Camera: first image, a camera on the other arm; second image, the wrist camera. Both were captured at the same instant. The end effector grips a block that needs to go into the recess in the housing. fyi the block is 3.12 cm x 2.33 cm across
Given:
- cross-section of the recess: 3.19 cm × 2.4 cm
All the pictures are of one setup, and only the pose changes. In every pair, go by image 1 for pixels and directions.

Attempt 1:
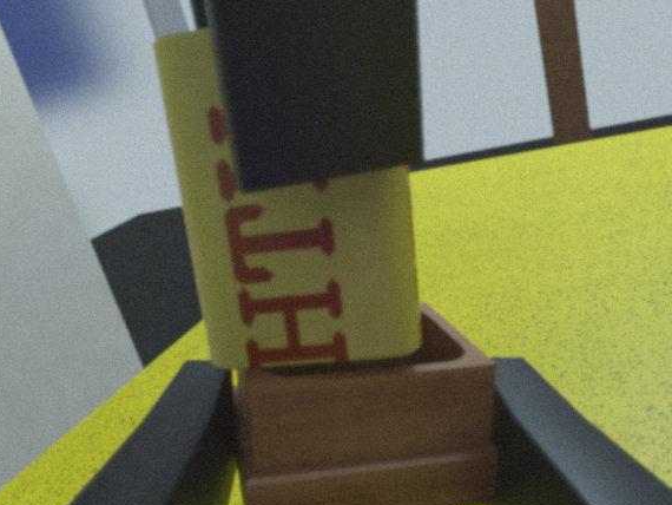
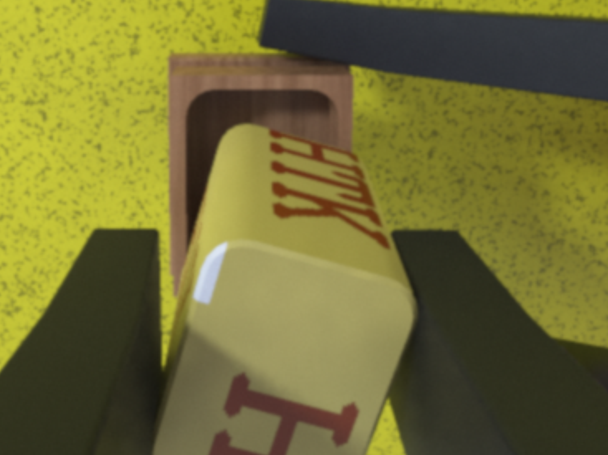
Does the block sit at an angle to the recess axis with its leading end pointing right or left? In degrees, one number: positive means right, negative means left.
6

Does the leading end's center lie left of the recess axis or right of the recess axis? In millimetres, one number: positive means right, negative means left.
-5.3

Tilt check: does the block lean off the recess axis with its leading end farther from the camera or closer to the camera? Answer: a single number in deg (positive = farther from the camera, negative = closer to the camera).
0

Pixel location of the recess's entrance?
(351, 338)

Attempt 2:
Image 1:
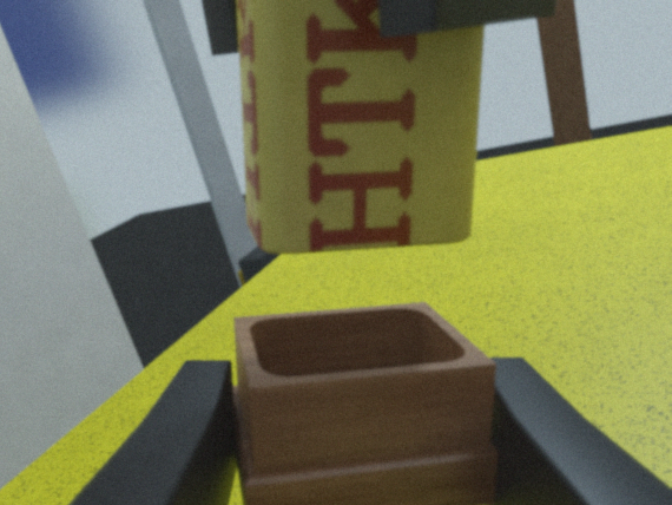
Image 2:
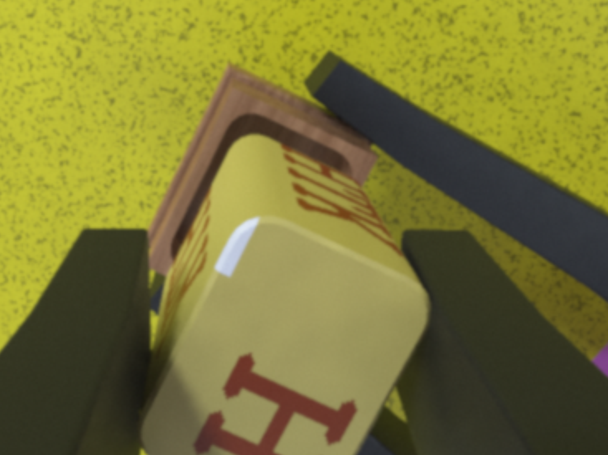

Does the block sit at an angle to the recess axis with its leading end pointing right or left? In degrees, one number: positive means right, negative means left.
0

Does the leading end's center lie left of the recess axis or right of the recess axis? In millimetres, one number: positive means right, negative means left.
0.1

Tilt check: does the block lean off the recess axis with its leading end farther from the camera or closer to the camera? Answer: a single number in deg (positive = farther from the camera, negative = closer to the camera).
0

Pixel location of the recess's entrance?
(351, 338)
